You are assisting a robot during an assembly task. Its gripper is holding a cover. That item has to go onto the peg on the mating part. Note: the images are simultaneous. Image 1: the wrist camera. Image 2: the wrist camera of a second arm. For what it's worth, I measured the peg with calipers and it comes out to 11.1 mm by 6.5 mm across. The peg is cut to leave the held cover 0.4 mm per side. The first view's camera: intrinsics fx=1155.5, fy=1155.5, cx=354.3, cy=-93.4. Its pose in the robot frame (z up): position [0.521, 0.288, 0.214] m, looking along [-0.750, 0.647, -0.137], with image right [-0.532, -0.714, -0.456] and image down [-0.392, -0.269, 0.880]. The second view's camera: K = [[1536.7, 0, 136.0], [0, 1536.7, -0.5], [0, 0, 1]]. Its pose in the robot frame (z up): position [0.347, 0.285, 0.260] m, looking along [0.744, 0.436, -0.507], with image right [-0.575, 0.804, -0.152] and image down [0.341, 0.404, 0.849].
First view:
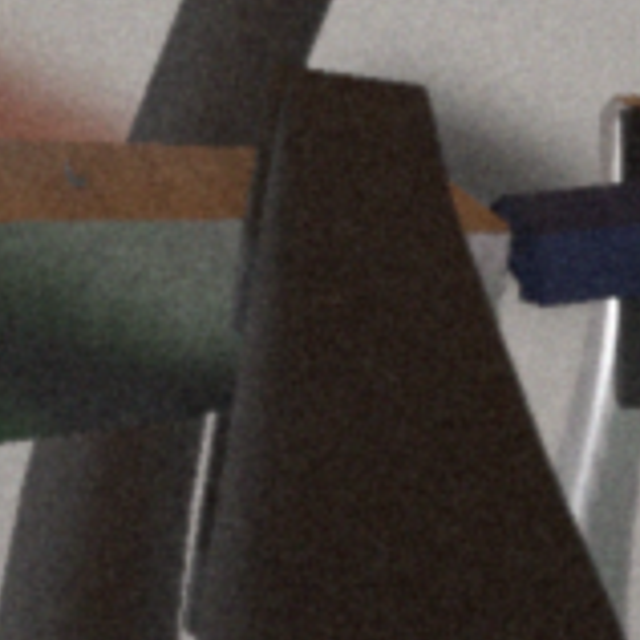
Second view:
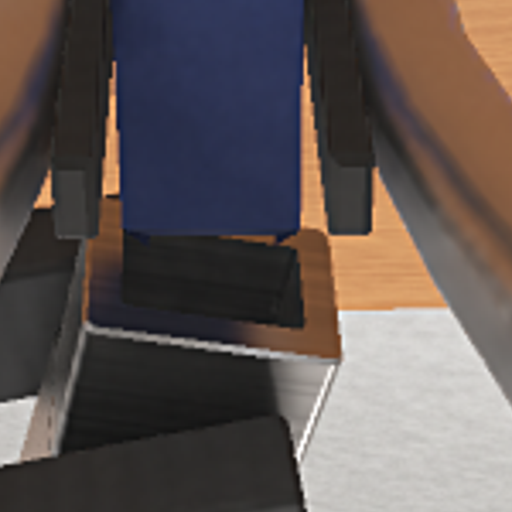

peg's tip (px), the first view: (504, 251)
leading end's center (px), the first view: (458, 257)
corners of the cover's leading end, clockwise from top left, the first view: (426, 161), (514, 227), (495, 367), (411, 282)
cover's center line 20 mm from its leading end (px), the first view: (245, 266)
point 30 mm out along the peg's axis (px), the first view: (169, 291)
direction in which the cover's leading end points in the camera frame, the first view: [0.92, 0.08, 0.38]
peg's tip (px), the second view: (212, 220)
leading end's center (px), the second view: (212, 275)
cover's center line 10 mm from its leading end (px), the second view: (182, 374)
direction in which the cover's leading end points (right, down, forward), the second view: [0.18, -0.79, -0.58]
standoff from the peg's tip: 4.3 mm
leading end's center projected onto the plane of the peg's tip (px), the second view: (211, 221)
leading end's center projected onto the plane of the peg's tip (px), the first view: (504, 251)
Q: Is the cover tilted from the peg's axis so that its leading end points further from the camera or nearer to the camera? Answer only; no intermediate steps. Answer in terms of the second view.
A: nearer
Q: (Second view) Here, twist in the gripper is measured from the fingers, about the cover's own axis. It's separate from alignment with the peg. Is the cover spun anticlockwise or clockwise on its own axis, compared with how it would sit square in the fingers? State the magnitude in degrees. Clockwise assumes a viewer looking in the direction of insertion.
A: 7 degrees anticlockwise
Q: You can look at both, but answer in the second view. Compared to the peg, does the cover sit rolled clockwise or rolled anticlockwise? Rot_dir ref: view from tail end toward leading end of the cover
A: clockwise
